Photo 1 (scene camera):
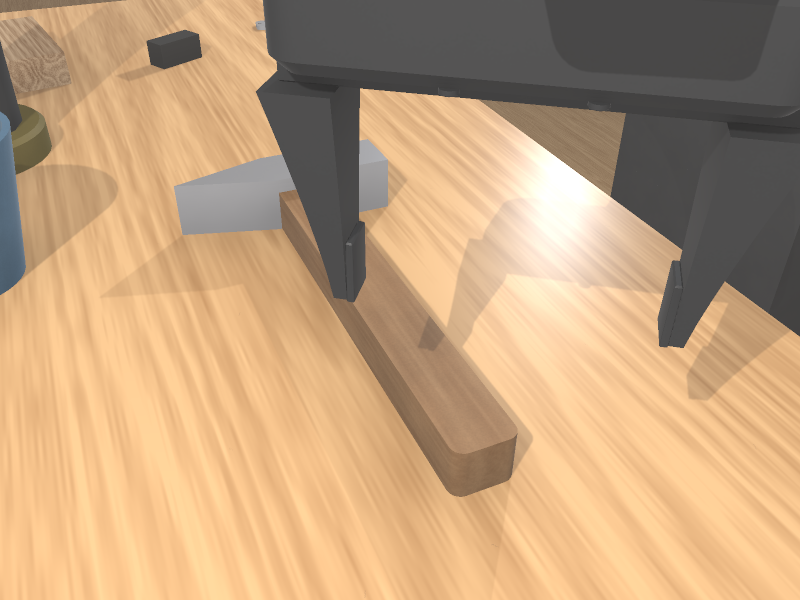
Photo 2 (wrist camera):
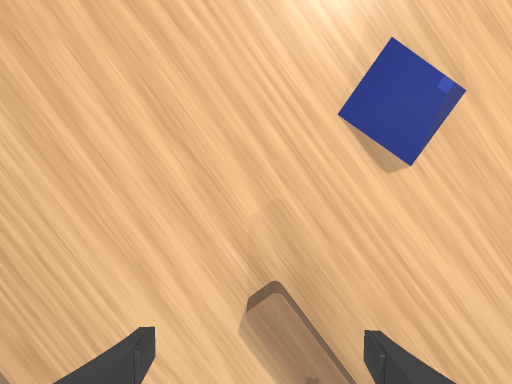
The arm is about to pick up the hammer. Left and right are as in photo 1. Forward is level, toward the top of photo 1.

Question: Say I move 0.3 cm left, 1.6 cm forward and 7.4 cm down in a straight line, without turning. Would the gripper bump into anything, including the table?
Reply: No
